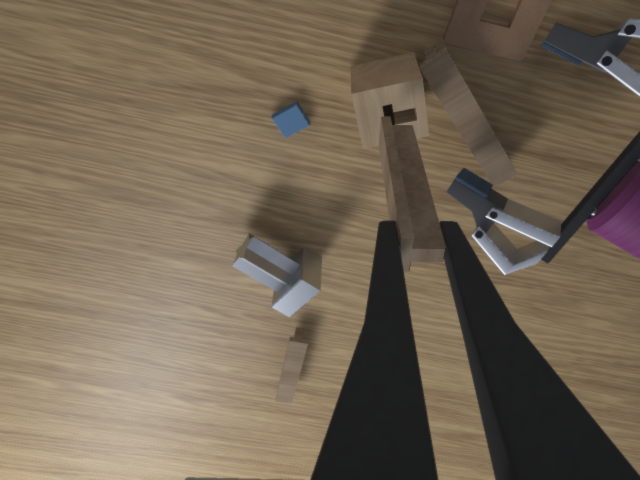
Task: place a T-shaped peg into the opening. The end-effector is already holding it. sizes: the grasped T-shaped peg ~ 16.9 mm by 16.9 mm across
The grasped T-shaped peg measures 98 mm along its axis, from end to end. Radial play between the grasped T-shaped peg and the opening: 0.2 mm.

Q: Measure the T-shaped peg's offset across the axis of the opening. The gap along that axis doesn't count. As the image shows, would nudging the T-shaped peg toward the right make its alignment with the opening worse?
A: No

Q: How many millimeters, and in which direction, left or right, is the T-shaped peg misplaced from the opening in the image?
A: 3.8 mm, left

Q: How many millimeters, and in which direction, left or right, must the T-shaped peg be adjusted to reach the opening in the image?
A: 3.8 mm, right

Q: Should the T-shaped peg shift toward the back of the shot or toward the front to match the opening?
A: Toward the front

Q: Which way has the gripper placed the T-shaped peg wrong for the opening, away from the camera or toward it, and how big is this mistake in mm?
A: Away from the camera, 1.0 mm.

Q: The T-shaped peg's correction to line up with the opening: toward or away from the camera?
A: Toward

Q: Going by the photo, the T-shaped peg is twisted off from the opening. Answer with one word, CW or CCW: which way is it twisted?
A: CW

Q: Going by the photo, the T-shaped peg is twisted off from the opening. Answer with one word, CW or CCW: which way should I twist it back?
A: CCW
